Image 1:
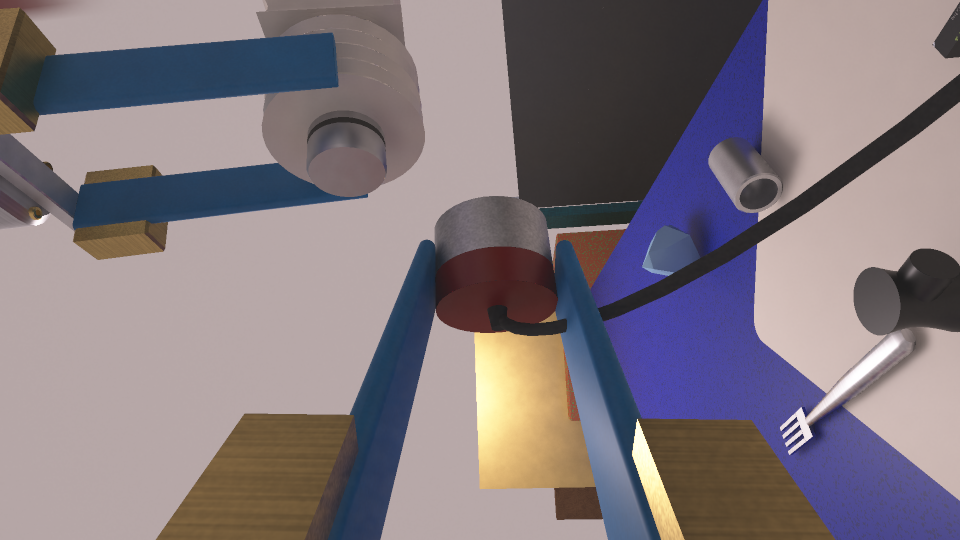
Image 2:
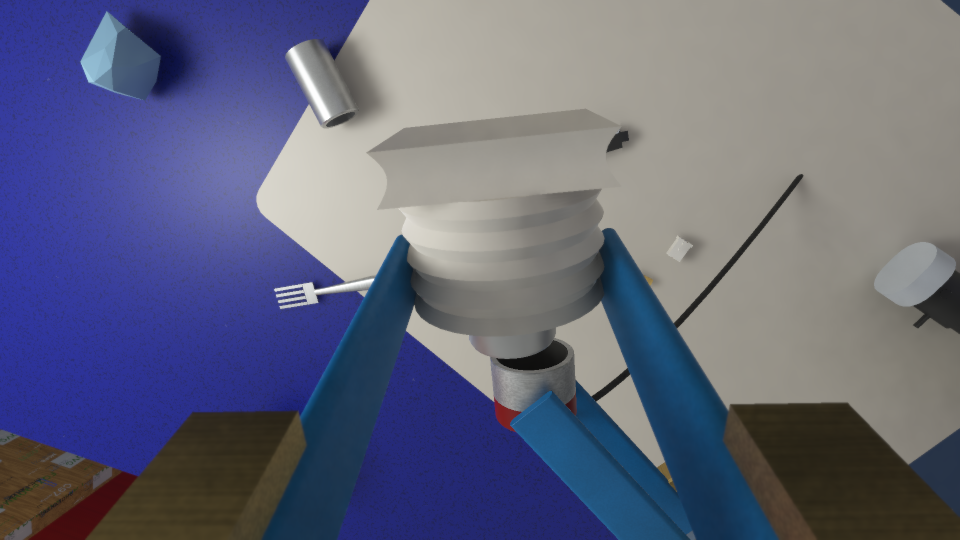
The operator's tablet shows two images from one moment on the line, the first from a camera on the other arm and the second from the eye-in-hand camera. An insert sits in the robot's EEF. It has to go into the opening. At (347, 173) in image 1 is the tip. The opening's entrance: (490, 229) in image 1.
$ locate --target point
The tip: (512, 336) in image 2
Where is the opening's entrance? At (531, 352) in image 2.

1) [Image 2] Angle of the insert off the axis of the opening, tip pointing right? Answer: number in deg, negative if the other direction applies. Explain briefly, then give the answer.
Tip at (512, 336)
50 mm back along its center line: (498, 181)
If it were straight, that would be at (499, 179)
The difference has a component of 1.3 px left
At about 3.49 px/mm, that's 1.3 / 3.49 = 0.4 mm
Its back end leans asin(0.4 / 50) = 0° that way
=> 0
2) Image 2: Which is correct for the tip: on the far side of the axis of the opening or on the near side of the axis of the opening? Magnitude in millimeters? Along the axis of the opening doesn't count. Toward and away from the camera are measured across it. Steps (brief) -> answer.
Image 2: tip at (512, 336), opening at (531, 352)
Image 1: tip at (347, 173), opening at (490, 229)
Let g be the gap along the axis, d the offset away from image 2's camera, and s the offset to the right in image 2
s ≈ -6.4 mm
In image 2 it looks 5.5 mm out along the axis: 0.9 g + 0.45 d + 0.01 s = 5.5
In image 1 it looks -48.7 mm across the axis (right is positive): 1.0 d + 0.1 s = -48.7
Solving: g = 30.2 mm, d = -48.1 mm
=> near side, 48.1 mm
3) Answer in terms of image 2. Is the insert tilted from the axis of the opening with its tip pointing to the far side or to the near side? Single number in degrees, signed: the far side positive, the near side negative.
5
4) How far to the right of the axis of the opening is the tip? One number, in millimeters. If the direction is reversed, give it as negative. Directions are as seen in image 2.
-6.4
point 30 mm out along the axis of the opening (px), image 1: (484, 158)
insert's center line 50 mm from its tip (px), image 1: (345, 78)
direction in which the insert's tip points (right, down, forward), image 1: [0.15, 0.86, -0.49]
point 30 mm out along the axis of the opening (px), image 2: (526, 286)
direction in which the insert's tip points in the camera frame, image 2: [0.10, 0.92, 0.37]
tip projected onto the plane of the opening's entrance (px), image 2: (519, 418)
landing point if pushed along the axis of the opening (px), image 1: (341, 245)
